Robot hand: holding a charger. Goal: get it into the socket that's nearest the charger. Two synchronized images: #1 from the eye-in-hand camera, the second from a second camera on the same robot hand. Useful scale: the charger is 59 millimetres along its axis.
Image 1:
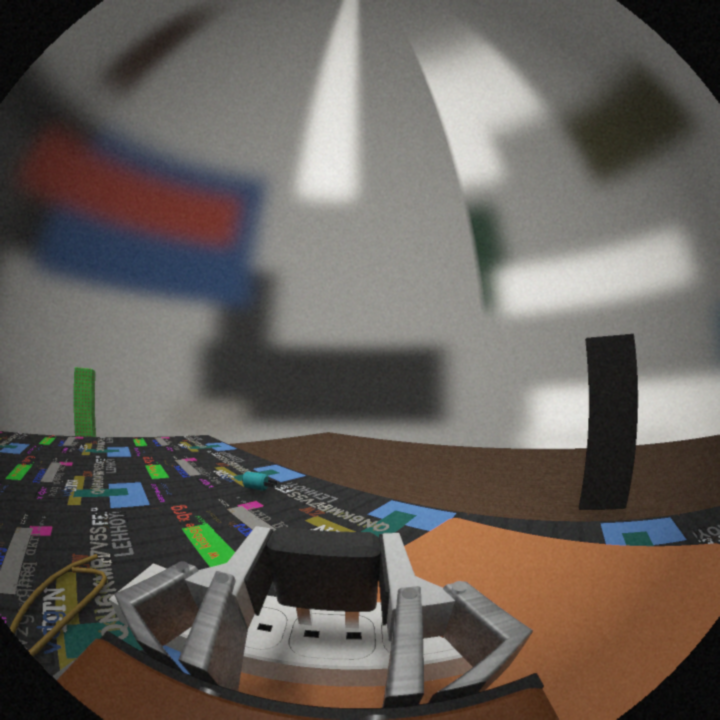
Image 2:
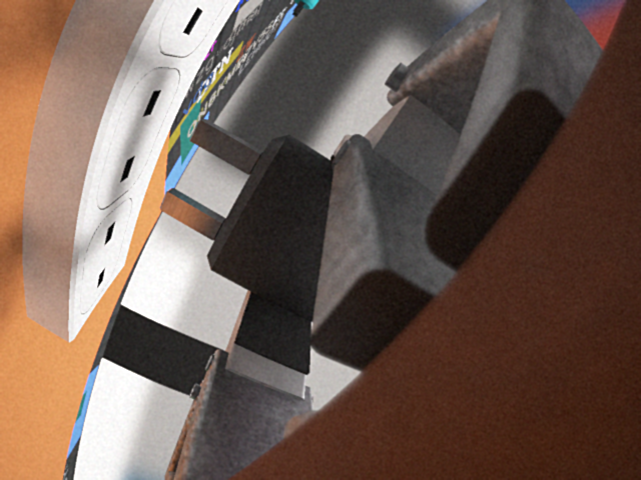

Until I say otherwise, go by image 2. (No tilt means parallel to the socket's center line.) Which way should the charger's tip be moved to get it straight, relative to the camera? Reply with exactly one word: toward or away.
toward
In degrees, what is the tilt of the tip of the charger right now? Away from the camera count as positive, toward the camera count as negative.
+4°
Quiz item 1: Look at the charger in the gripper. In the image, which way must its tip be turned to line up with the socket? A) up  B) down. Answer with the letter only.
B
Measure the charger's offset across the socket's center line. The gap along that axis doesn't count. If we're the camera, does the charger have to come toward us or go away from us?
away from us
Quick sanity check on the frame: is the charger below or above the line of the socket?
Below
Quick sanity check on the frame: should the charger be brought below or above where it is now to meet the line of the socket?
Above
